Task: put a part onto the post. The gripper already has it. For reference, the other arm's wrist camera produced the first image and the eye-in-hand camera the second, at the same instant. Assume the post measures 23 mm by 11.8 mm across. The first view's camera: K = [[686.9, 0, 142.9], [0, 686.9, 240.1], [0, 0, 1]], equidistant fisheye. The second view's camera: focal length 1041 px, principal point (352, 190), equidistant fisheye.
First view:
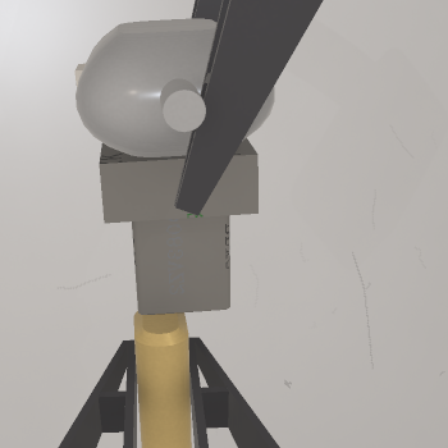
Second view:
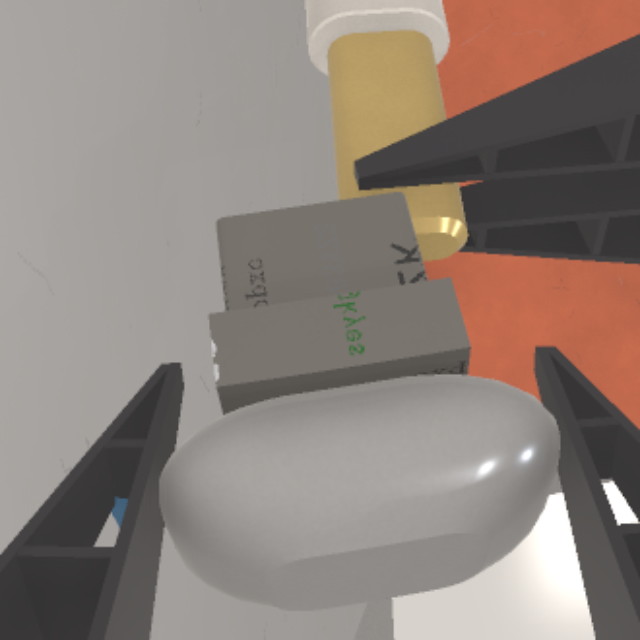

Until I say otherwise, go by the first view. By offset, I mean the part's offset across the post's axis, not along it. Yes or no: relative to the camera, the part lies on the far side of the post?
Yes
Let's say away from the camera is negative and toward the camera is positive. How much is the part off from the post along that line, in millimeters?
-16.6 mm
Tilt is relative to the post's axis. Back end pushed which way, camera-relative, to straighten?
Away from the camera.
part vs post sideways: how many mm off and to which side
5.0 mm, right
